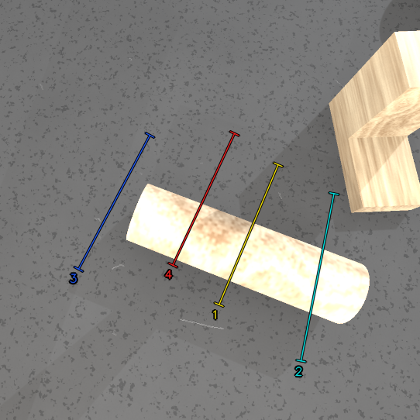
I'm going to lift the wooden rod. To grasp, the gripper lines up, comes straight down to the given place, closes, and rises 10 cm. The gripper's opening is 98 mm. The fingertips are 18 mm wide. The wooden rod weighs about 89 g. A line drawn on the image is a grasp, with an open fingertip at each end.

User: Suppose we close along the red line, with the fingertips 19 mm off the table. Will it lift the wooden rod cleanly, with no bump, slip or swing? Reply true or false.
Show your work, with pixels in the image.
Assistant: Open fingertips: (172, 265) and (234, 133)
Way in: clear.
The fingers overlap it by 19 mm from their tips.
Width at the pads: 37 mm
Once gripped, the pads press on it head-on.
Weight: about 89 g
Center of mass: (239, 251), 33 mm horizontally from the middle of where it's gripped
The pads can hold that.
Answer: true
